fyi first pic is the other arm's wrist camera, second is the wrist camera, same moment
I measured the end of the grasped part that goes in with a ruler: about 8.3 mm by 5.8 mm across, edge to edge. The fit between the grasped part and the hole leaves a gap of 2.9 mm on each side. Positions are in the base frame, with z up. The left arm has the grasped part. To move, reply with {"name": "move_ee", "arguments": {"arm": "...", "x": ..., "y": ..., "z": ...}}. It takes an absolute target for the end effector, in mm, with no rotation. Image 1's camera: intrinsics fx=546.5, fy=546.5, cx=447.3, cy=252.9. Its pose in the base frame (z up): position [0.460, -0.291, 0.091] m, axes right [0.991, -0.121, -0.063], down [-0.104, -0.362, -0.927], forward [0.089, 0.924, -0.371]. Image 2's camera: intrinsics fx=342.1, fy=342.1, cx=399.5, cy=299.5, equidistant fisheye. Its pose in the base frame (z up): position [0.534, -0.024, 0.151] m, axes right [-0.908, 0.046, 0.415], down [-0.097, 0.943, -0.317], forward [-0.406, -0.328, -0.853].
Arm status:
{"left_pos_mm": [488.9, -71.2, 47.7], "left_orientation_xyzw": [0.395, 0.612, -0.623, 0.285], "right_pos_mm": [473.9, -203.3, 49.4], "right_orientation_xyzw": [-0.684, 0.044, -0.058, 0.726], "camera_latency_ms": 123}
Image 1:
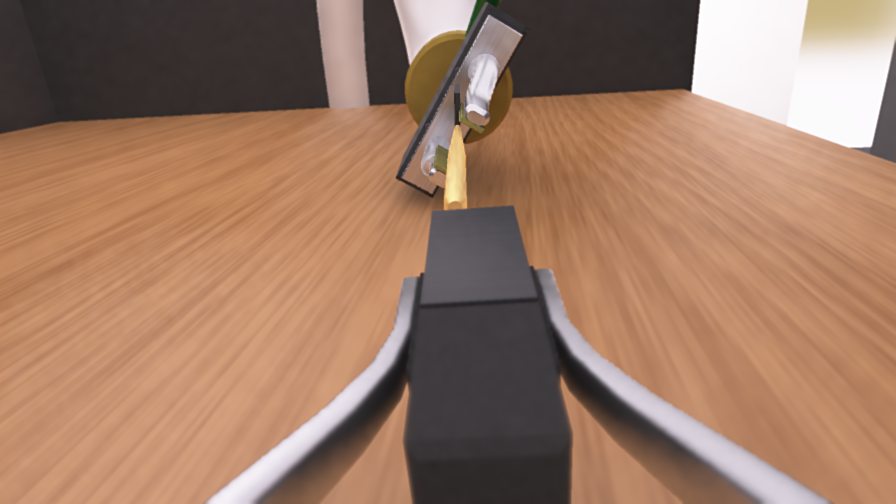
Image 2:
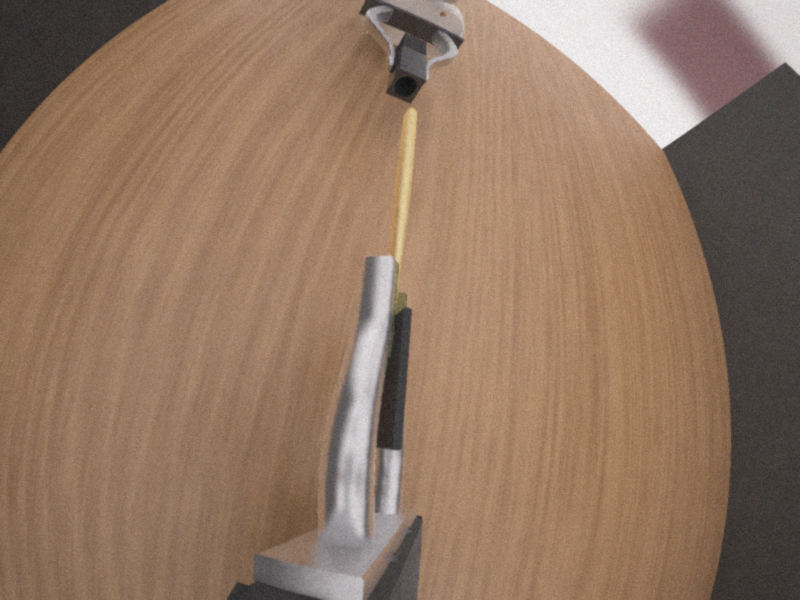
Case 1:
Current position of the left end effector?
[488.9, -71.2, 47.7]
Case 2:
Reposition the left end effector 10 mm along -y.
{"name": "move_ee", "arguments": {"arm": "left", "x": 488.9, "y": -81.2, "z": 47.7}}
